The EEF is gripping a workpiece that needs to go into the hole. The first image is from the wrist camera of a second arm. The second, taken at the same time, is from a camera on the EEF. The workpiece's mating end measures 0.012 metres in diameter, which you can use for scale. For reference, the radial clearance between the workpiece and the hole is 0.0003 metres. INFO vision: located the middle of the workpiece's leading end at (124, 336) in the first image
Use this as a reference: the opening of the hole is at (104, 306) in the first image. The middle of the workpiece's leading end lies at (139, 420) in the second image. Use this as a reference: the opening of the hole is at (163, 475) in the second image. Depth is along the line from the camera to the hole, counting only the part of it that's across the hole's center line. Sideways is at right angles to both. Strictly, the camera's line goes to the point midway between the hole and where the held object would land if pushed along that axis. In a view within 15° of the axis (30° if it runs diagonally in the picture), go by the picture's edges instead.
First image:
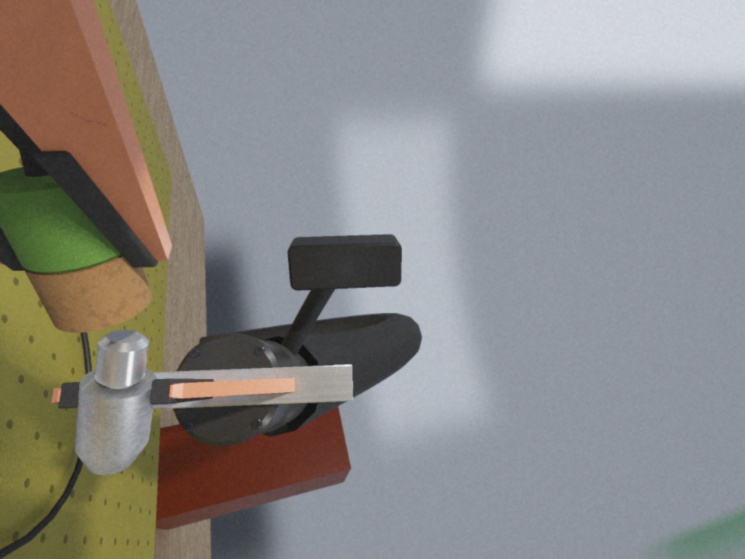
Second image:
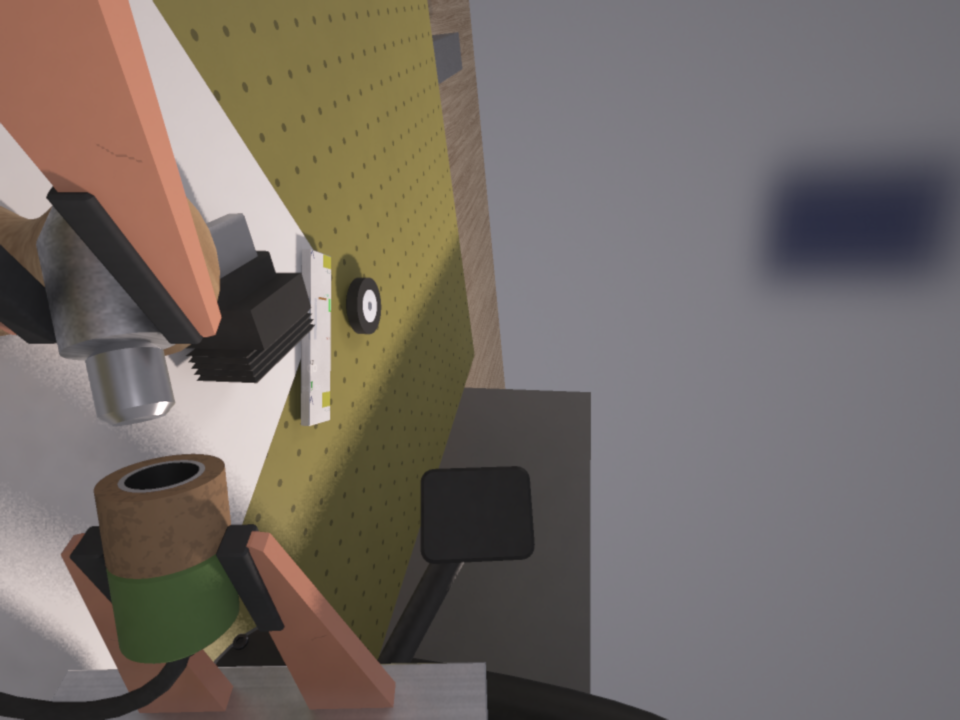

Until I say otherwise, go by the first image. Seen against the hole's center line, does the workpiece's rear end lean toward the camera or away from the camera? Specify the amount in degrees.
Toward, 4 deg

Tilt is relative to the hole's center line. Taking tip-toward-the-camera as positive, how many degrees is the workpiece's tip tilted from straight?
-4 degrees

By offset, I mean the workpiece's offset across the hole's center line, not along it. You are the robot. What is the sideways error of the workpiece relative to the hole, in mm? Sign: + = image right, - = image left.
+1 mm

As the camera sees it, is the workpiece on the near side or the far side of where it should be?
the far side

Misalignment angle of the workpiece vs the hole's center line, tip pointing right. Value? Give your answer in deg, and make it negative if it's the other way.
+22

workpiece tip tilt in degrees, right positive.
22
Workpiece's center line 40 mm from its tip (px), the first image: (111, 457)
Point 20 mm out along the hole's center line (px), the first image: (130, 364)
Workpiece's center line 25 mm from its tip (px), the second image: (111, 290)
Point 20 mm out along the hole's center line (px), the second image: (149, 375)
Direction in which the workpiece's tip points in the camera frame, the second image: [0.27, 0.96, -0.07]
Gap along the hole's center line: 12 mm
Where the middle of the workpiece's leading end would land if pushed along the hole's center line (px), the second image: (148, 482)
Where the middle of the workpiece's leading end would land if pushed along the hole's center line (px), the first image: (108, 298)
